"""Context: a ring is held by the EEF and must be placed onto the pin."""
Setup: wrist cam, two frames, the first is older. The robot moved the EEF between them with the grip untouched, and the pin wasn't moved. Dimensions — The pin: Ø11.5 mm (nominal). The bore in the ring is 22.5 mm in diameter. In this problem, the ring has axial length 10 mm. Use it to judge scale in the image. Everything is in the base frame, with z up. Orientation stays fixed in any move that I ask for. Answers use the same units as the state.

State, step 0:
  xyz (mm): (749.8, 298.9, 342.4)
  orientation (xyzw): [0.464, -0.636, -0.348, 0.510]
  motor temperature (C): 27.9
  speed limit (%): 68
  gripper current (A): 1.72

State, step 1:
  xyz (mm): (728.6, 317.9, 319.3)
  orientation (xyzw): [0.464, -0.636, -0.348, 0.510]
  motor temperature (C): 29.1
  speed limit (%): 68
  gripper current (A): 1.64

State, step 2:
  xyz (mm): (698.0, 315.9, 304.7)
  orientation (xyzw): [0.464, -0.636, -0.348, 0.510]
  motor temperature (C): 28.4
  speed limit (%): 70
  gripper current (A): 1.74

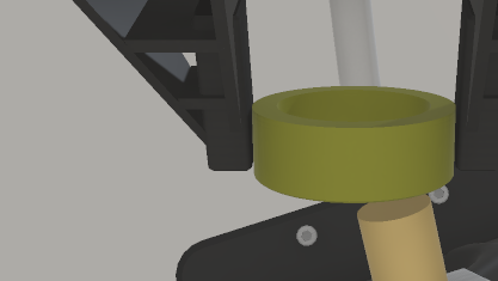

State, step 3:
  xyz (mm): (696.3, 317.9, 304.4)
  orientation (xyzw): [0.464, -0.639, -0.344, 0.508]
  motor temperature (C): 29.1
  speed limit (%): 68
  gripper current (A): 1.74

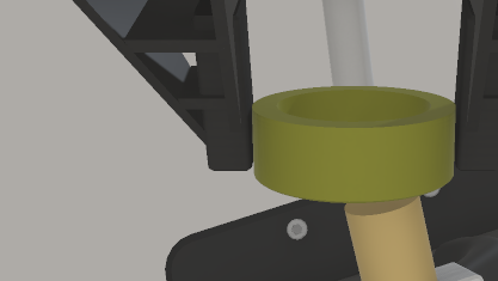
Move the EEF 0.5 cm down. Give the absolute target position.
(696.3, 317.9, 299.4)
